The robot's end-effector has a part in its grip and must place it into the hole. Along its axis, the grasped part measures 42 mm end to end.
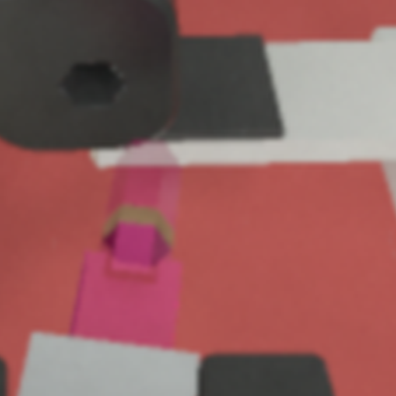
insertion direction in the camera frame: [0.00, -0.57, 0.82]

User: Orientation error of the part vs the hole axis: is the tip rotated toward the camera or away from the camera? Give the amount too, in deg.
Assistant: 0.0°
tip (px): [149, 160]

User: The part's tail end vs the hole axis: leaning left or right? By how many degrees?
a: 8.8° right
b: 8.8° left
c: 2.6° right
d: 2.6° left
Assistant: b

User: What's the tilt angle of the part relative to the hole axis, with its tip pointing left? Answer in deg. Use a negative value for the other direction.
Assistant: -8.8

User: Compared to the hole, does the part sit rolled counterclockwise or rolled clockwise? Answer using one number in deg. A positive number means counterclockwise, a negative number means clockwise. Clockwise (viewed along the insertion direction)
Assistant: -3.0
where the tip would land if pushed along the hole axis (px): [145, 96]

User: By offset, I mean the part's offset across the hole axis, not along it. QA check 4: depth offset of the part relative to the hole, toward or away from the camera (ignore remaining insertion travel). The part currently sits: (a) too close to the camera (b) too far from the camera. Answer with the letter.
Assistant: b

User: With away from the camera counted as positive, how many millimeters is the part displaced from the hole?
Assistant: 2.0 mm
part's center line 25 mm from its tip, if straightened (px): [161, 358]
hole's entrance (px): [92, 85]
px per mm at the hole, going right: 8.7
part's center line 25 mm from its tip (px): [119, 357]
